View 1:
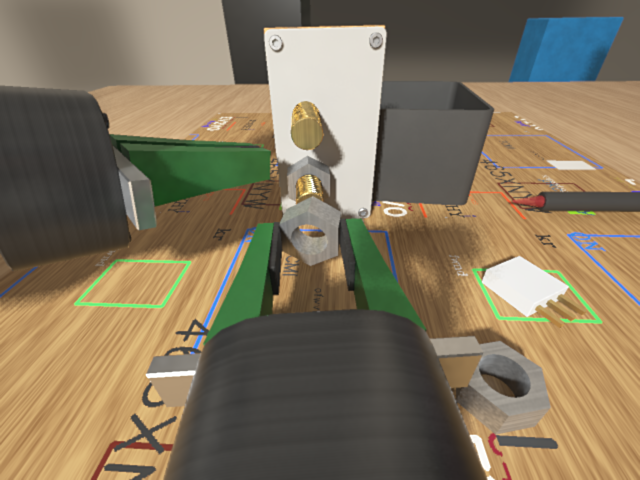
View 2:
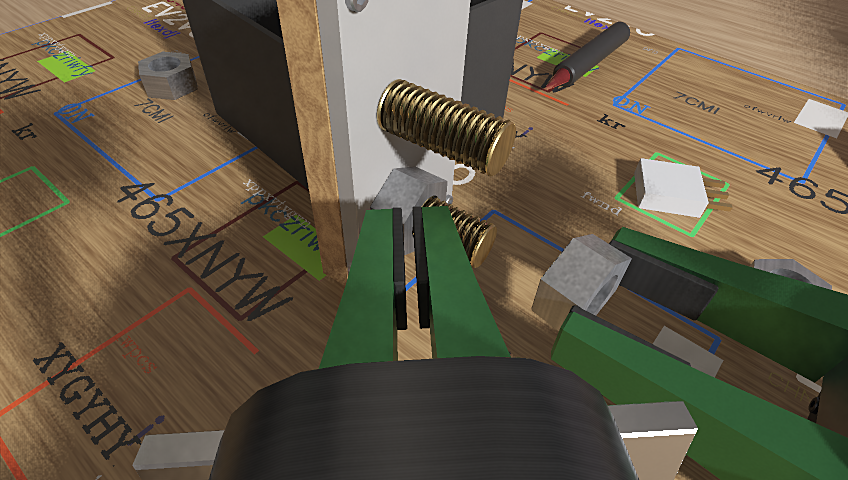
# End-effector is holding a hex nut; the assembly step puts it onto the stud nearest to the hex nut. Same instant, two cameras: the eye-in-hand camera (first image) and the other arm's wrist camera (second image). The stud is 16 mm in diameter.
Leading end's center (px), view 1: (314, 223)
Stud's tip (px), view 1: (310, 205)
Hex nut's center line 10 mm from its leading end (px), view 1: (310, 235)
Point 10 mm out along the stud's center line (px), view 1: (310, 214)
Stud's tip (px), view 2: (485, 247)
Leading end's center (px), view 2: (561, 271)
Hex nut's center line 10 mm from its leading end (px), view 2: (589, 290)
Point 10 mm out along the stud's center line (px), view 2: (513, 261)
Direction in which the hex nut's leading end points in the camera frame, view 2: [-0.70, -0.54, 0.47]
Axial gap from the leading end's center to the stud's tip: 24.6 mm
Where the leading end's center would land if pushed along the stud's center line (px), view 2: (489, 236)
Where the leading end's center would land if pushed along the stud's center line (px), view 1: (312, 199)
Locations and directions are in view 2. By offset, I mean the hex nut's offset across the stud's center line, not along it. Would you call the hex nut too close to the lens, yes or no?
Yes
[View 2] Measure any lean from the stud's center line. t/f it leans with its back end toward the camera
true
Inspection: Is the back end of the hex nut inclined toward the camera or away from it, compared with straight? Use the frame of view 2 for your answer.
The back end is inclined 8° toward the camera.
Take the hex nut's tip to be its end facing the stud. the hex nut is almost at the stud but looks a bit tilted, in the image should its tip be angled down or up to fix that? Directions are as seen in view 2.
its tip should be angled down.
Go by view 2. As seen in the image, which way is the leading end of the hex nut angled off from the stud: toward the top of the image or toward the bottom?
top
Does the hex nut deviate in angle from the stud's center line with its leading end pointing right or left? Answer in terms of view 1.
Right
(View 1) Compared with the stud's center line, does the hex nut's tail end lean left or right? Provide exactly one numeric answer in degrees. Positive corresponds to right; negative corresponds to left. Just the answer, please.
-12
